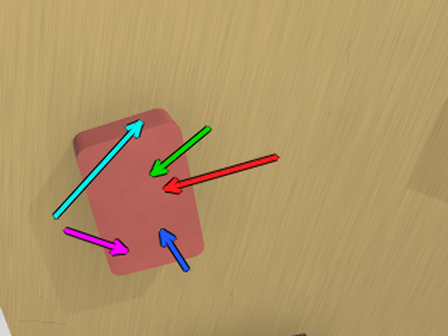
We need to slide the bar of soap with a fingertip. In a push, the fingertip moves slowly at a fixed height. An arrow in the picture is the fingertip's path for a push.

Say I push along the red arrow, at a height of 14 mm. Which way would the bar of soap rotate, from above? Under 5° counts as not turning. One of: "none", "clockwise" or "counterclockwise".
none
